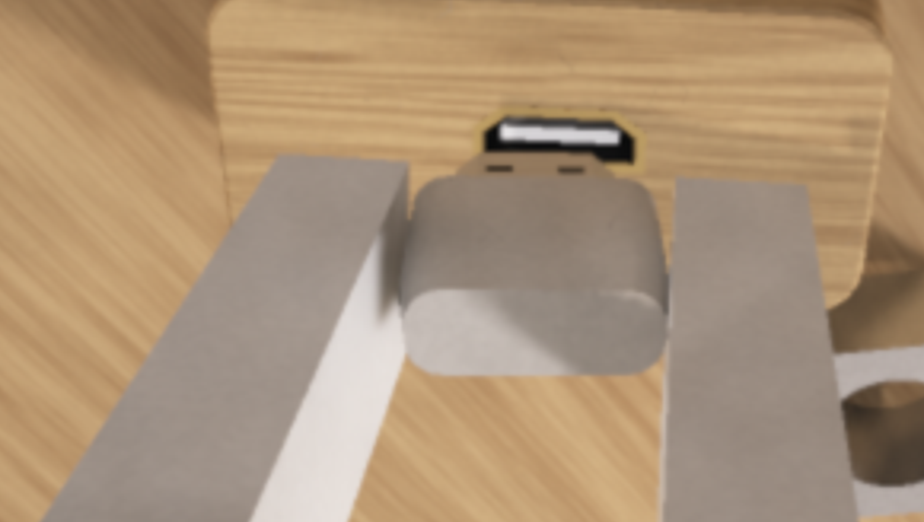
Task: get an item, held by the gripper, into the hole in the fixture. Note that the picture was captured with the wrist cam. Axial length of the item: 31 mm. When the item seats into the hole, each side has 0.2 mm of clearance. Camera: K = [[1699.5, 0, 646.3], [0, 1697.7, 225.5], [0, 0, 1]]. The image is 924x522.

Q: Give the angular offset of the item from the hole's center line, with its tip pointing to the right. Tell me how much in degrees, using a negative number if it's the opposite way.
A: -3
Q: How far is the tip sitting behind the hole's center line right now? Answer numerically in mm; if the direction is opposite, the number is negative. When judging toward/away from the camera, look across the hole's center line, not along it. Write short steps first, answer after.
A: Tip at (534, 175), hole at (559, 139)
Gap along the axis ≈ 10.7 mm
Pushed straight in, it lands at (543, 110)
Its miss has a component of 26.6 px toward the viewer
Scale that way ≈ 8.88 px/mm
Offset = 26.6 / 8.88 = 3.0 mm
=> -3.0
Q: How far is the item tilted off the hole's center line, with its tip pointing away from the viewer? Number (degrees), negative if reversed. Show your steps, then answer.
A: Tip at (534, 175)
30 mm back along its center line: (535, 325)
If it were straight, that would be at (506, 404)
The difference has a component of 73.3 px toward the viewer
At about 10.26 px/mm, that's 73.3 / 10.26 = 7.1 mm
Its rear end leans asin(7.1 / 30) = 14° that way, so its tip points away from the viewer
=> 14
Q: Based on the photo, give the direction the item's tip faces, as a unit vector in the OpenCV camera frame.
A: [-0.06, -0.39, 0.92]
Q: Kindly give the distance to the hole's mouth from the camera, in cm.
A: 16.2 cm
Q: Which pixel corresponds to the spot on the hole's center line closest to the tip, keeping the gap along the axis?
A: (552, 205)
